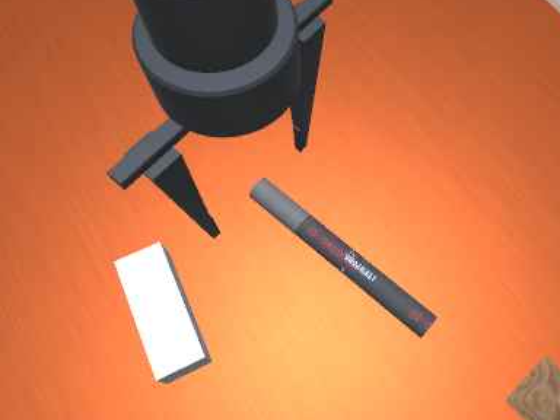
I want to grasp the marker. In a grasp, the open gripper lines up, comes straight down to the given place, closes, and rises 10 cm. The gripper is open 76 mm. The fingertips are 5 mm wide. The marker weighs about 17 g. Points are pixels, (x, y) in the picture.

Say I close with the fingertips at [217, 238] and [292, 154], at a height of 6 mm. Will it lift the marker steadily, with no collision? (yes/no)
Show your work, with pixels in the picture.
Way in: clear.
The fingers overlap it by 10 mm from their tips.
Width at the pads: 15 mm
Once gripped, the pads press on it head-on.
Weight: about 17 g
Center of mass: [339, 254], 68 mm horizontally from the middle of where it's gripped
The pads can hold that.
Answer: yes
